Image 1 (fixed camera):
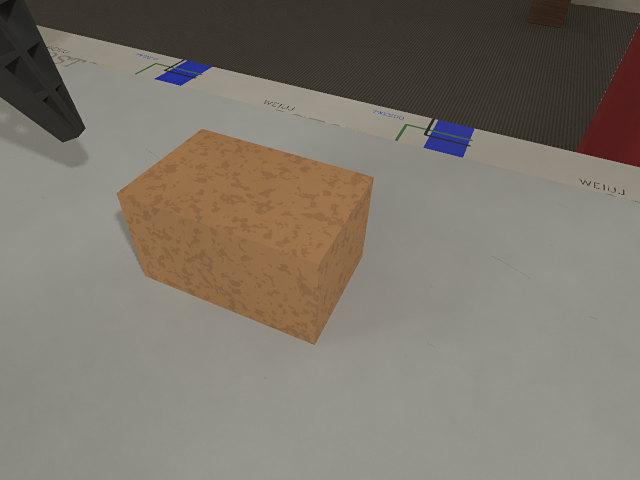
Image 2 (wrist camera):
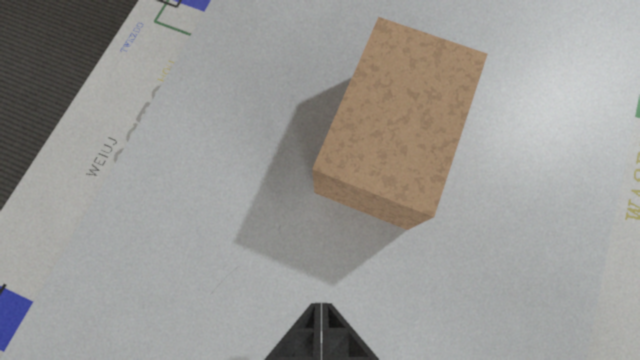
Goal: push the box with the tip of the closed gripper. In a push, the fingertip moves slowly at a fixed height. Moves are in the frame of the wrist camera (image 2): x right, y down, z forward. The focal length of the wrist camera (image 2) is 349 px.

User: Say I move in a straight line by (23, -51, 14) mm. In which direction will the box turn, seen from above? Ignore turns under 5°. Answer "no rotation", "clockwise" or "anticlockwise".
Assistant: no rotation

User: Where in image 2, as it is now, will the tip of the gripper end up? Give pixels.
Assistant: (377, 177)

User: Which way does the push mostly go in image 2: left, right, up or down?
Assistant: up

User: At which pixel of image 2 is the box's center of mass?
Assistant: (393, 129)
